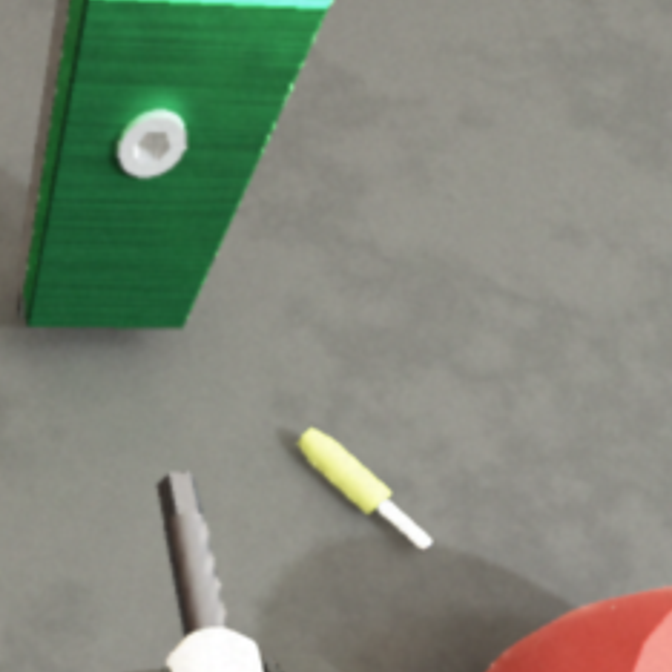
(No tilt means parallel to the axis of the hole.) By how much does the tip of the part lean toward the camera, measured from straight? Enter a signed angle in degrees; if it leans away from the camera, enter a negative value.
-9°

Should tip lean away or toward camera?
toward

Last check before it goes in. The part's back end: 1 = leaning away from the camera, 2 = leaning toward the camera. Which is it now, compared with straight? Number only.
2

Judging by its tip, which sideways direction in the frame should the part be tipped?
Right

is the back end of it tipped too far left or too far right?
right

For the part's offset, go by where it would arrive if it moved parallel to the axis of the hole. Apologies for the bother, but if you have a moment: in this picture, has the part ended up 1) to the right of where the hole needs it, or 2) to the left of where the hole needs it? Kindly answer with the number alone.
2
